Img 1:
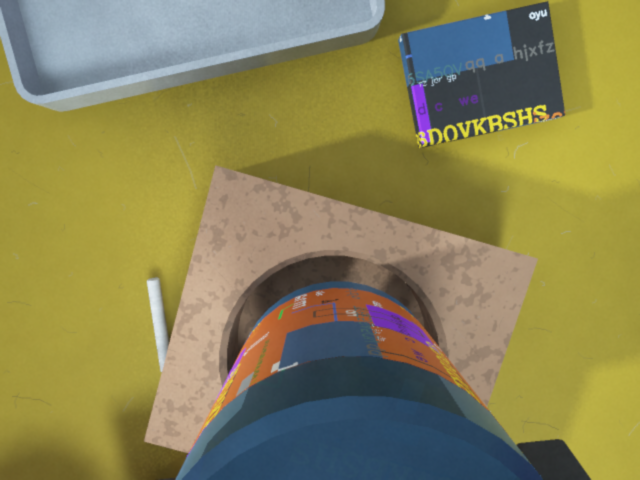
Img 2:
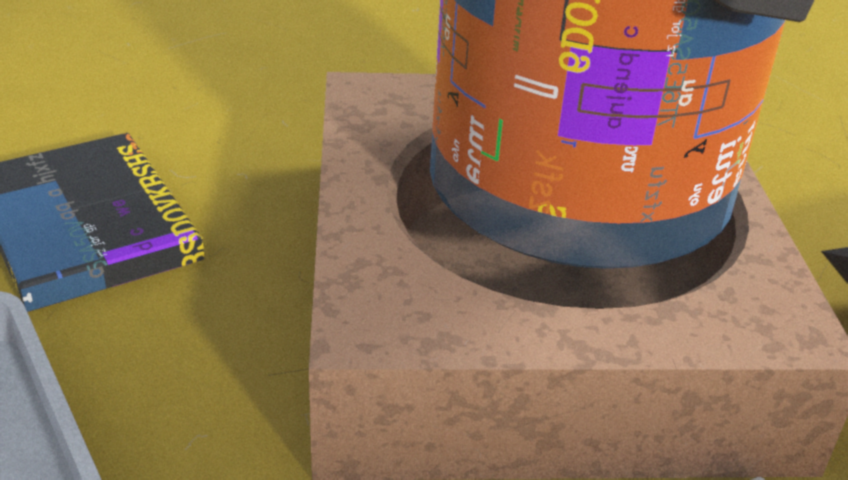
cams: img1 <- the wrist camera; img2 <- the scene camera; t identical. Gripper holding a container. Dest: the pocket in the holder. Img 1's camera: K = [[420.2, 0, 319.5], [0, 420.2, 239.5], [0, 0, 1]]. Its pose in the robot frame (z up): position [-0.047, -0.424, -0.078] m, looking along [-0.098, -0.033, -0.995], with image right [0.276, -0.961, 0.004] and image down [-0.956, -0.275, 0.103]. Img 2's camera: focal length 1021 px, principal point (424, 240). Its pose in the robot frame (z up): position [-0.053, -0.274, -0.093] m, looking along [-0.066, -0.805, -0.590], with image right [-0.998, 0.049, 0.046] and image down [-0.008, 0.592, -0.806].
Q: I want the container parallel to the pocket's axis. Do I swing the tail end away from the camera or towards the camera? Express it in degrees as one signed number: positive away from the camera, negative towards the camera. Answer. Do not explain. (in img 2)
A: 0
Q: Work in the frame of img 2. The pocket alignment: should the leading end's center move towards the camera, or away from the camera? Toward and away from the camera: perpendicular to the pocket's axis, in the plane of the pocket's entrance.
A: Towards
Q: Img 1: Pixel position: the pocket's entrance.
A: (333, 363)
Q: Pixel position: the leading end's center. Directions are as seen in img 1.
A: (337, 375)
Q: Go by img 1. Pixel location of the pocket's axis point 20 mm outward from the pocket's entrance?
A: (336, 393)
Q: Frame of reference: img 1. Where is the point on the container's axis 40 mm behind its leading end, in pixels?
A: (345, 453)
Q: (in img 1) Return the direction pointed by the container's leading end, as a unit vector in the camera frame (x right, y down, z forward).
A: [0.00, -0.10, 0.99]
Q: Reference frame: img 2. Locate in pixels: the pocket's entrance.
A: (565, 193)
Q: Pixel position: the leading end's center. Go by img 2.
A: (579, 182)
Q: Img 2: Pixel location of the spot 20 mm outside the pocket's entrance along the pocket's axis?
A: (579, 105)
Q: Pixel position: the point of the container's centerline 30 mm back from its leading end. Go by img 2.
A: (601, 46)
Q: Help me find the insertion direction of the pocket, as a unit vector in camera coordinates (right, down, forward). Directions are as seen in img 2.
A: [-0.05, 0.81, 0.59]
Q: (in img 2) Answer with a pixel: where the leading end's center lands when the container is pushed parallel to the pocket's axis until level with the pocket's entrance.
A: (578, 187)
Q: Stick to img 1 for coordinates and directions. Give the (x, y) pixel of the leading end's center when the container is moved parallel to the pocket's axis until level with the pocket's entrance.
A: (337, 373)
